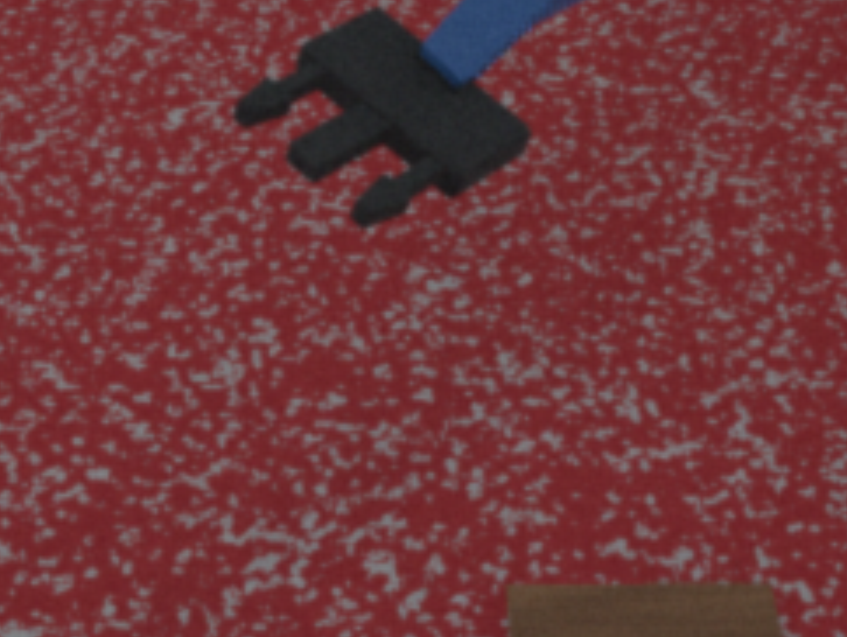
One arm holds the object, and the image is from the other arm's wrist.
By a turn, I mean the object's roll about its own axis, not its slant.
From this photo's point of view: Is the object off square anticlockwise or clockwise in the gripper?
anticlockwise
